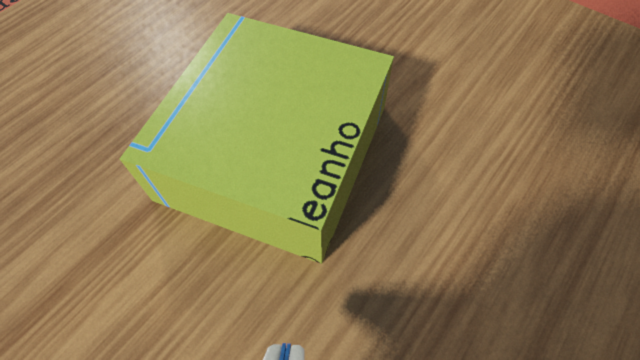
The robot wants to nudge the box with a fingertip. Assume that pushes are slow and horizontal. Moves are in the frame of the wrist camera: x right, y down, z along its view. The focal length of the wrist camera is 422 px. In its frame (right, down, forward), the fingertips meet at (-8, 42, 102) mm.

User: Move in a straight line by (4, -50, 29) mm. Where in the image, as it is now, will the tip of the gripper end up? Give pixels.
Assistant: (307, 151)

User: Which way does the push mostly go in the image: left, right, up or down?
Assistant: up

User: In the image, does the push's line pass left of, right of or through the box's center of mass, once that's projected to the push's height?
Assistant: Right of it

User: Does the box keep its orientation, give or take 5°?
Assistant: No
